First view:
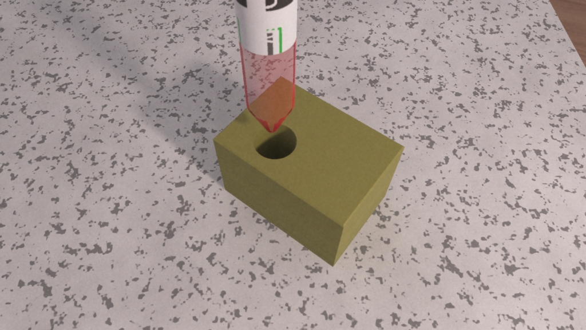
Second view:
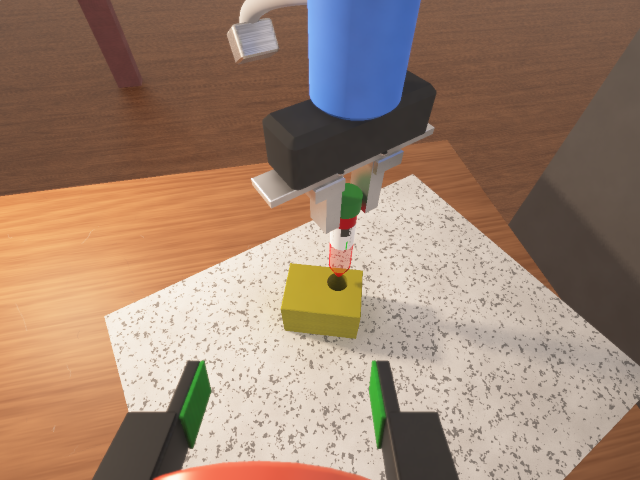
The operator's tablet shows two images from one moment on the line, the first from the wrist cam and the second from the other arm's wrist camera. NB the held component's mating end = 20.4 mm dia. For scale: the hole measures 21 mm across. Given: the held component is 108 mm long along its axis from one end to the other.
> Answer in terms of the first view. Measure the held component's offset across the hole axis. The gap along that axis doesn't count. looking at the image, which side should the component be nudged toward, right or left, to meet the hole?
right
